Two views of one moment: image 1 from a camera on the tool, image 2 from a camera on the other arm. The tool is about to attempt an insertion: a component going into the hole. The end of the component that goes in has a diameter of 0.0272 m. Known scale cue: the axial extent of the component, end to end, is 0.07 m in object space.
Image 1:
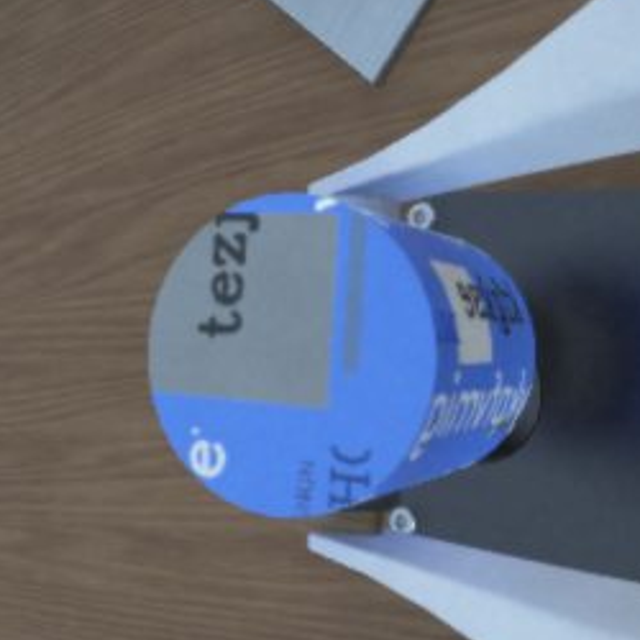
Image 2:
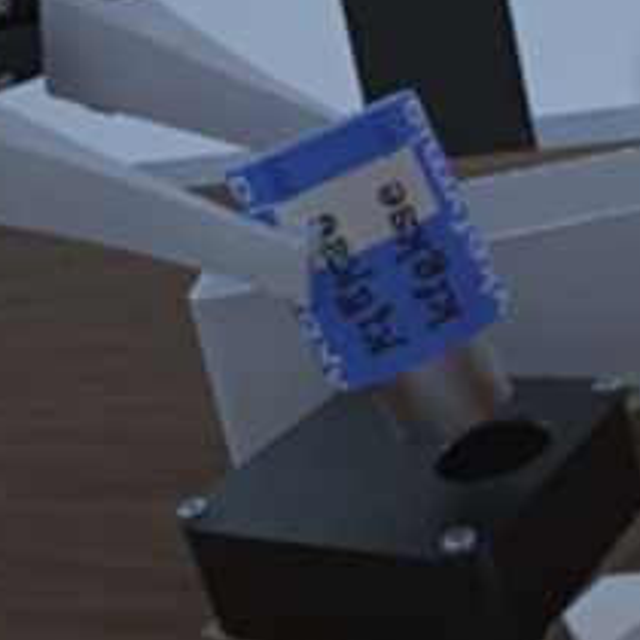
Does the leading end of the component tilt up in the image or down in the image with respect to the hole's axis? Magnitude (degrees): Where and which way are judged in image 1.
Up, 1 deg

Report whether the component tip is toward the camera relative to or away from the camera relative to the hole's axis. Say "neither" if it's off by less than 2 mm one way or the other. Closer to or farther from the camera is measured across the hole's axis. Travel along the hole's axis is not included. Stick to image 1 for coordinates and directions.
neither

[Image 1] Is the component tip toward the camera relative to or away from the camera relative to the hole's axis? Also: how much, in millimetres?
Toward, 1.4 mm

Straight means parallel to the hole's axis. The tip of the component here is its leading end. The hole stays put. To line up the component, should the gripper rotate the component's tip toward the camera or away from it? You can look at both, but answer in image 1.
Rotate the tip 12° toward the camera.

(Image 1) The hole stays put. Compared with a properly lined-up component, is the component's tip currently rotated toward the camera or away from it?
The tip is rotated 12° away from the camera.
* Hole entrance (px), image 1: [478, 393]
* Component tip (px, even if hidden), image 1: [451, 354]
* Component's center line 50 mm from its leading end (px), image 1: [344, 355]
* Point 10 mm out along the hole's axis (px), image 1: [453, 394]
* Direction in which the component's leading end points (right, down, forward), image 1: [0.44, -0.01, 0.90]
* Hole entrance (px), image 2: [492, 448]
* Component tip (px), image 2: [457, 416]
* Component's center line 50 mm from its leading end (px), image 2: [360, 215]
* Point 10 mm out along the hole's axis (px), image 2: [482, 410]
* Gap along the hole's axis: 12.8 mm
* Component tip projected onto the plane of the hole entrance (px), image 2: [471, 465]
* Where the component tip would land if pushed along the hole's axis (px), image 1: [483, 354]

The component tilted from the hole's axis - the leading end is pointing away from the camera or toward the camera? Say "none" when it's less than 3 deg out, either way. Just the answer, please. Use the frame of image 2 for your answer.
Toward

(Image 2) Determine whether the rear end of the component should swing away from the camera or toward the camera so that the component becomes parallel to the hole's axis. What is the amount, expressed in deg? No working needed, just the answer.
Toward, 8 deg
